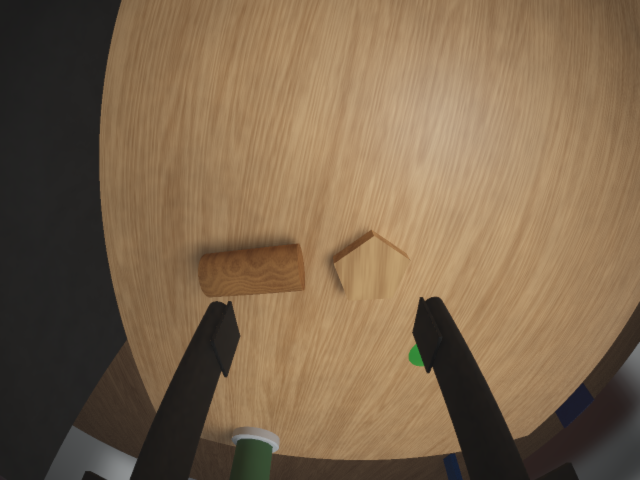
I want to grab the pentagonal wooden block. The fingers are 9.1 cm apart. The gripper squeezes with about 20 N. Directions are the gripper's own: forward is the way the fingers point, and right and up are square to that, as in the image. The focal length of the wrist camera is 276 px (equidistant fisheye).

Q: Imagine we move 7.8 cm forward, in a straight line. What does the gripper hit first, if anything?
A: Nothing

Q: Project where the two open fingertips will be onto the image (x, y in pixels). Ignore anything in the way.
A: (263, 250) and (385, 248)
